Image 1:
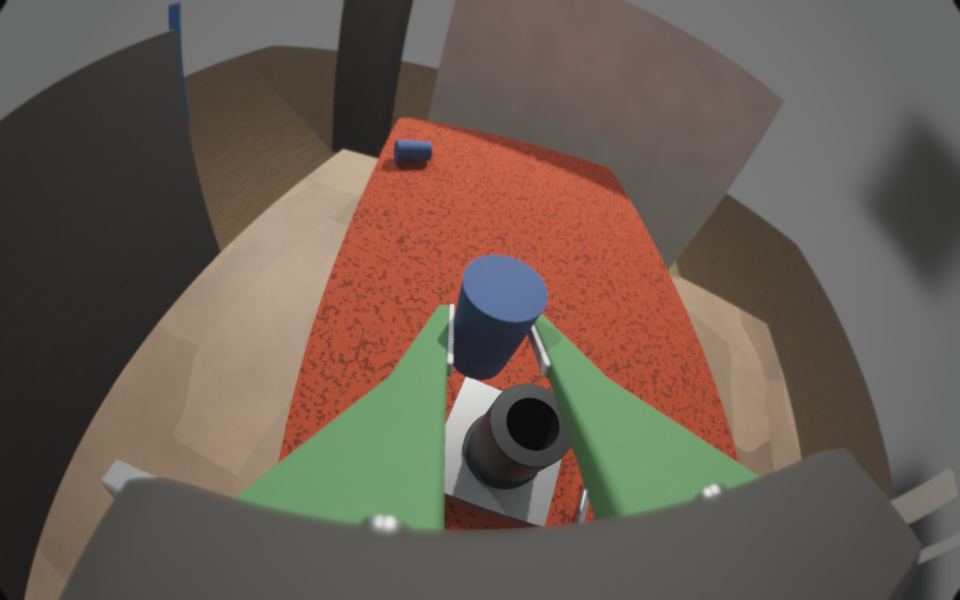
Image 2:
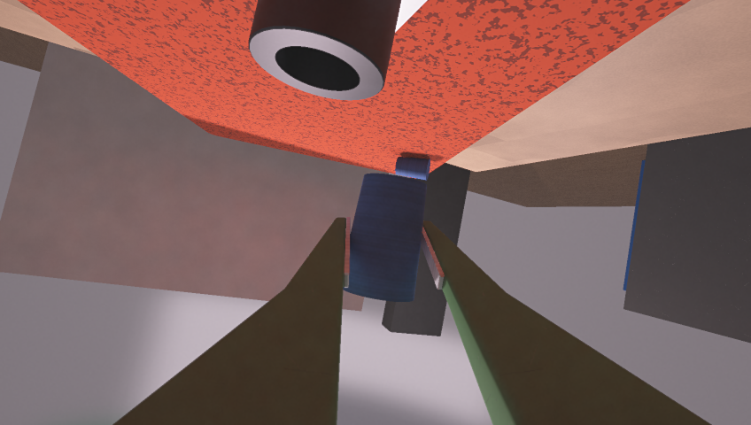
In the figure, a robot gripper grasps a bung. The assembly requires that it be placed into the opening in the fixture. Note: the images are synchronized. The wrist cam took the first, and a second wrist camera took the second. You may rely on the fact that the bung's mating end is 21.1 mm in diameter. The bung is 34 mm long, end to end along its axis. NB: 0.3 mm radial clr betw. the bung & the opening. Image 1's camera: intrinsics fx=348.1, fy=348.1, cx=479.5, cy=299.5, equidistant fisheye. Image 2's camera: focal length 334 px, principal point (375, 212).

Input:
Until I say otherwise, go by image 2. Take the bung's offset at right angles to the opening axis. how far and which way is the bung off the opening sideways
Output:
26.8 mm right
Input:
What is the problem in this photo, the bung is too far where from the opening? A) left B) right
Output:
B
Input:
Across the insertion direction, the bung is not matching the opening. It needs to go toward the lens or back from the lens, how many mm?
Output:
Toward the lens, 14.6 mm.
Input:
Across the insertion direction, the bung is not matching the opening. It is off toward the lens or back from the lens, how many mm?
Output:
Back from the lens, 14.6 mm.
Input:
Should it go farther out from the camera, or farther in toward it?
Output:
Farther in toward the camera, 14.6 mm.
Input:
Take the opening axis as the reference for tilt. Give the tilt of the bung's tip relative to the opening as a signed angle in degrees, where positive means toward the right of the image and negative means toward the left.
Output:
-2°
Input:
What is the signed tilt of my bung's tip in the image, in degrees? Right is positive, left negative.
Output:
-2°
